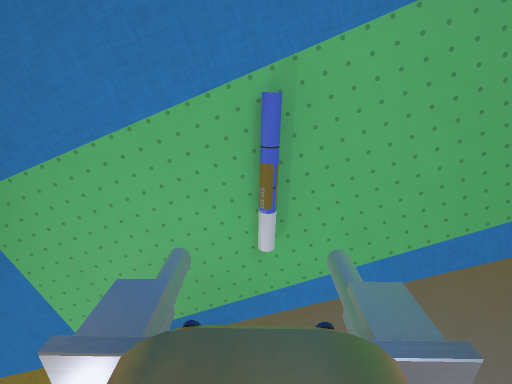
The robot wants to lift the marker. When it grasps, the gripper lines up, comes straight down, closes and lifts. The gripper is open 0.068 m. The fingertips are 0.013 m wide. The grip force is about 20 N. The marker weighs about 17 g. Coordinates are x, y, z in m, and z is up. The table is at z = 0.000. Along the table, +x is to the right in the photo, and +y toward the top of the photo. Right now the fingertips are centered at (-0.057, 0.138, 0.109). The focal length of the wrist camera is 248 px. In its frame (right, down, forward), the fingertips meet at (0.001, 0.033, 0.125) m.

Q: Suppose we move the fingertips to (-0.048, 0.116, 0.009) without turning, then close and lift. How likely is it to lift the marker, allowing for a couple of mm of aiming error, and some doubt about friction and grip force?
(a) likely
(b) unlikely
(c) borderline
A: c

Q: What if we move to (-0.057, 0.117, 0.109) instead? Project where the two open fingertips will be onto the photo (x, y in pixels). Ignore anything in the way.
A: (195, 288) and (322, 290)

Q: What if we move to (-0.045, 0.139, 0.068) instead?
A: (225, 216) and (329, 217)

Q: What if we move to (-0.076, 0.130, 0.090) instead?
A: (169, 248) and (284, 249)

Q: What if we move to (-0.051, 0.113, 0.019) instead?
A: (227, 217) and (304, 218)

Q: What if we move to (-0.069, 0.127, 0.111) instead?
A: (168, 276) and (300, 277)

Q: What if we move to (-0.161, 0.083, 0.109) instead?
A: (26, 332) and (140, 333)

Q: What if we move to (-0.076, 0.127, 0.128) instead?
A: (141, 301) and (292, 303)

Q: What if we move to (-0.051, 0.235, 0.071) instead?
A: (203, 49) and (339, 49)
